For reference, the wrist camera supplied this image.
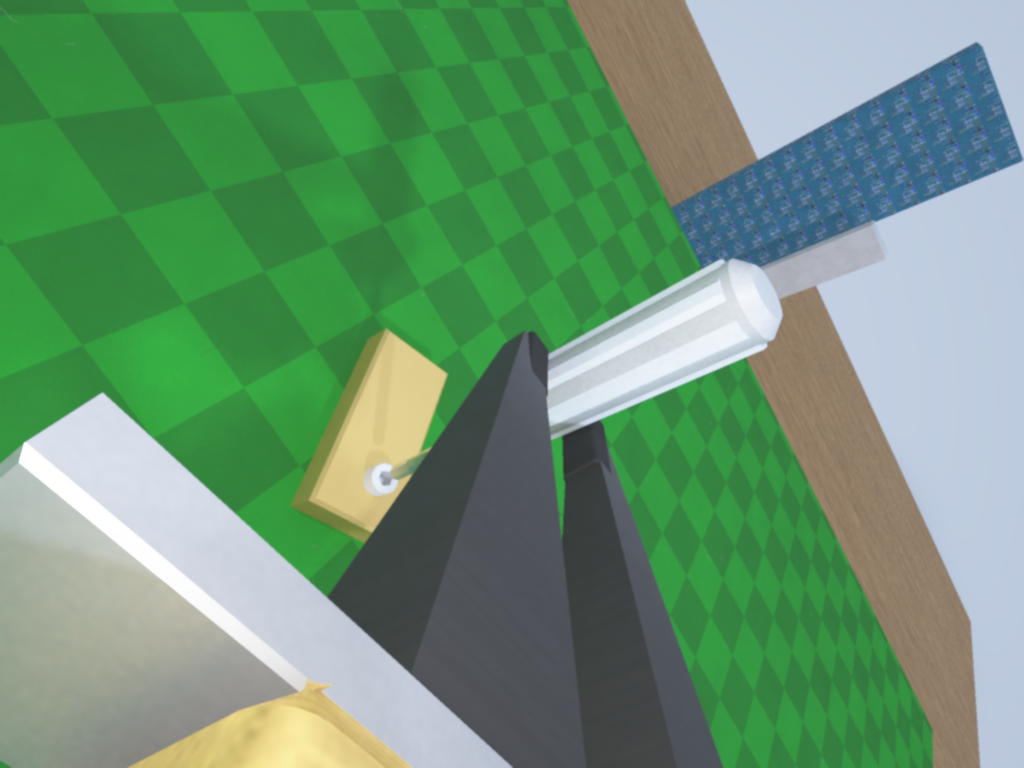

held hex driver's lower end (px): (395, 473)
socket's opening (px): (385, 478)
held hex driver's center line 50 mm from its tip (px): (497, 423)
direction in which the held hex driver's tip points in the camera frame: [-0.69, 0.36, 0.62]
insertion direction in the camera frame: [-0.70, 0.26, 0.67]

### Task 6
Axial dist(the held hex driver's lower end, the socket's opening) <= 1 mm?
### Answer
no
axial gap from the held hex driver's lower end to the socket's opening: 7.1 mm
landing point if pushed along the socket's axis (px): (383, 477)

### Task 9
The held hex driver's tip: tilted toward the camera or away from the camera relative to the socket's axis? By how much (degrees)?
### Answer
toward, 3°

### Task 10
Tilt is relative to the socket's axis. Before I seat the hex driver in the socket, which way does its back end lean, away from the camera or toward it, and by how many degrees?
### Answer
Away from the camera, by 3 degrees.

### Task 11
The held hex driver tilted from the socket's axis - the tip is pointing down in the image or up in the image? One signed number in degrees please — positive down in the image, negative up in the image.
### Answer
+6

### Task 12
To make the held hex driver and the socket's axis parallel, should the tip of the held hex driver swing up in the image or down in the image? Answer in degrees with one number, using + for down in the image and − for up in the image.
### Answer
-6

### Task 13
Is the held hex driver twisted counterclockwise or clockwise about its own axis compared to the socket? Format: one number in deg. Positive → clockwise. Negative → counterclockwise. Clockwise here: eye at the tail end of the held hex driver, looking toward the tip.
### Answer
+17

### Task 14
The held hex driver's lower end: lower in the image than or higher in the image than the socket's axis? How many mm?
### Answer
higher, 0.5 mm
